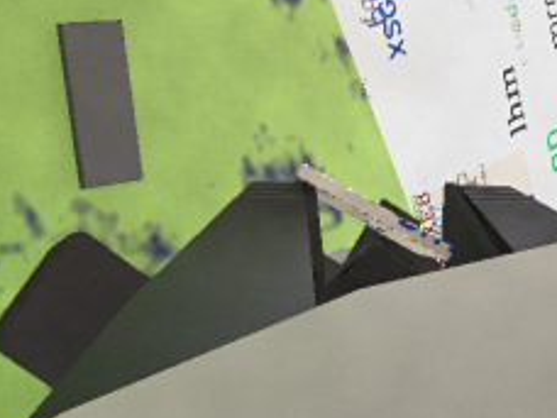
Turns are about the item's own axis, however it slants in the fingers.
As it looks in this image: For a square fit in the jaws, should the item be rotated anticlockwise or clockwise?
anticlockwise
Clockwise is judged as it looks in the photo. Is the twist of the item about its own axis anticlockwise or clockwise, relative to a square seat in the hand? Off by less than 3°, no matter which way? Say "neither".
clockwise
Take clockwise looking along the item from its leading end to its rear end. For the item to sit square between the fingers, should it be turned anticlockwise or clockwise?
clockwise
